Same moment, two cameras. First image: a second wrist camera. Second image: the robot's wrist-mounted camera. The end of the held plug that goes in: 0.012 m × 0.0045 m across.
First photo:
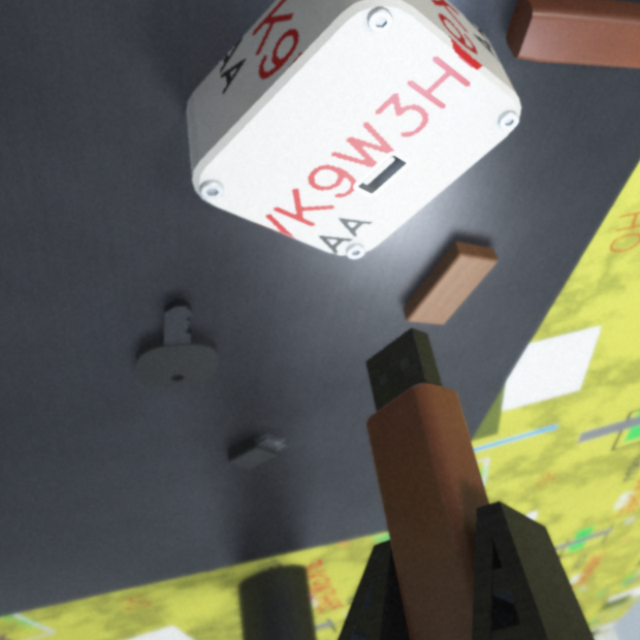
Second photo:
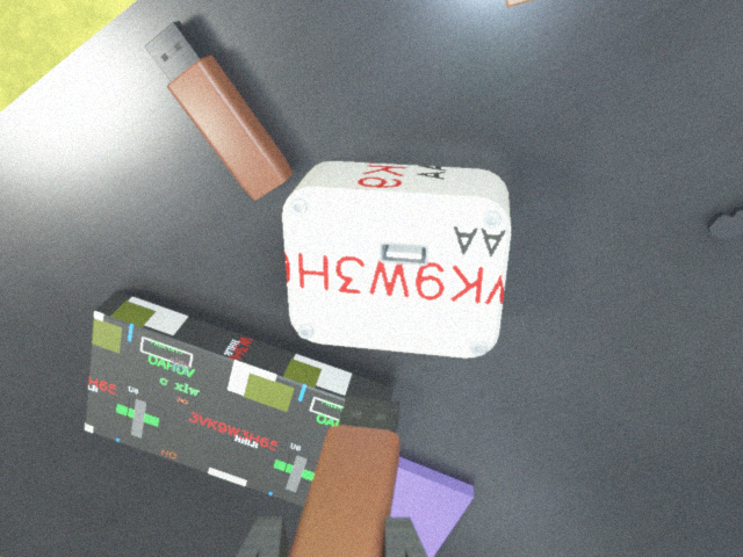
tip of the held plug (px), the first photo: [396, 346]
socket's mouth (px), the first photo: [382, 174]
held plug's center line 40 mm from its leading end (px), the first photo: [453, 574]
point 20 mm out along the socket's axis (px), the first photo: [401, 237]
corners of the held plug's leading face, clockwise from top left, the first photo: [364, 361], [410, 326], [428, 332], [382, 366]
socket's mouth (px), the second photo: [403, 253]
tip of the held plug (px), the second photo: [373, 406]
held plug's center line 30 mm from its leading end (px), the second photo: [347, 516]
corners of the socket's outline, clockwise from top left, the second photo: [381, 243], [426, 247], [425, 263], [381, 260]
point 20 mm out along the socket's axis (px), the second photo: [394, 288]
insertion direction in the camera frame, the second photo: [0.17, -0.47, 0.87]
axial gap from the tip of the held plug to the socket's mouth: 5.19 cm
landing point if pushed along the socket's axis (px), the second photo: [402, 290]
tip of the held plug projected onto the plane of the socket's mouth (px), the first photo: [343, 152]
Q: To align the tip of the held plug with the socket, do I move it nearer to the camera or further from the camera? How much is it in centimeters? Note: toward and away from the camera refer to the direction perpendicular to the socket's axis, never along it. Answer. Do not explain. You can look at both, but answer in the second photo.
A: nearer, 1.19 cm
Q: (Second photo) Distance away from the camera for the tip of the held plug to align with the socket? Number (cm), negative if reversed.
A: -1.19
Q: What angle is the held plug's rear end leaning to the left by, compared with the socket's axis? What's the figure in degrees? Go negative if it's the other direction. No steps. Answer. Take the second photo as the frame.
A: -1
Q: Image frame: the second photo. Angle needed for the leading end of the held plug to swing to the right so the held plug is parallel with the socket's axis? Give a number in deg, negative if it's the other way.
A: 1
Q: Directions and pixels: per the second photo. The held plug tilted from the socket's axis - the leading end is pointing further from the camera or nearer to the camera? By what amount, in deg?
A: nearer, 1 degree
